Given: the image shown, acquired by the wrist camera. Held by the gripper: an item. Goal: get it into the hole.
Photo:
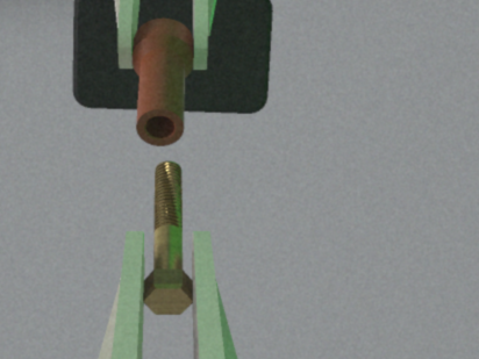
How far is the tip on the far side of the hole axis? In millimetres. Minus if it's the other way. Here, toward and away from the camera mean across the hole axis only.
0
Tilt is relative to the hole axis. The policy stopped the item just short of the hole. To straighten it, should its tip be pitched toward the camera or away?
Its tip should be pitched away from the camera.
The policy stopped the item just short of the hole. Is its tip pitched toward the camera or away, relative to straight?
Its tip is pitched toward the camera.
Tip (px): (168, 169)
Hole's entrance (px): (160, 128)
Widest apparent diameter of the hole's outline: 29 px
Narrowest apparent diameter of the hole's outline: 22 px
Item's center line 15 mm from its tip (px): (168, 248)
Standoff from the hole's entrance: 9 mm
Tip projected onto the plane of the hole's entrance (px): (169, 128)
